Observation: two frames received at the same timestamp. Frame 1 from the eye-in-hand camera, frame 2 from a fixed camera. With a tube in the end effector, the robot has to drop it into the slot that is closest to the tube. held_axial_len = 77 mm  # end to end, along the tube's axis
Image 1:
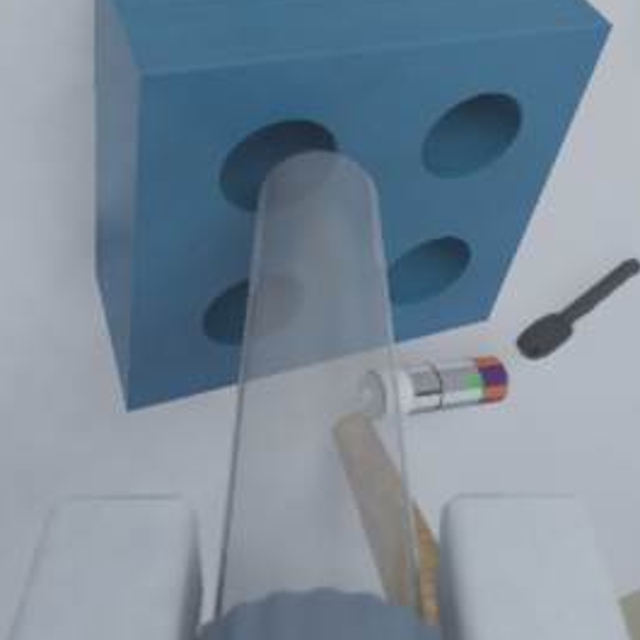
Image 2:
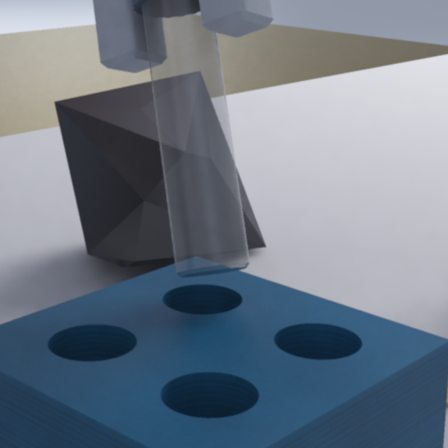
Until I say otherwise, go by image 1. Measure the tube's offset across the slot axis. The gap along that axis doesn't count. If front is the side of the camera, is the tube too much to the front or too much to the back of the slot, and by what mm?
Too much to the back, 2 mm.
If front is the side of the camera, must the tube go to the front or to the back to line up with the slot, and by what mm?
To the front, 2 mm.
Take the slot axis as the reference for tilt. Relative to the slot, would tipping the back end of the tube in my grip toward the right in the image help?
Yes
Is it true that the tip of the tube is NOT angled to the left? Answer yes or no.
yes
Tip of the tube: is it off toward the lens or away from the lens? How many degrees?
Away from the lens, 21°
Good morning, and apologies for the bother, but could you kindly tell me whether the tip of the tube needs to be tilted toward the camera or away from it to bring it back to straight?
Toward
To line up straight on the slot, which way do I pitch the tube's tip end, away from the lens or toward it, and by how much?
Toward the lens, 21°
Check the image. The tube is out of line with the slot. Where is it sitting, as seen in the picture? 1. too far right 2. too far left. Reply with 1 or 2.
1
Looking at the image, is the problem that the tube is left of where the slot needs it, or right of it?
It's right of it.
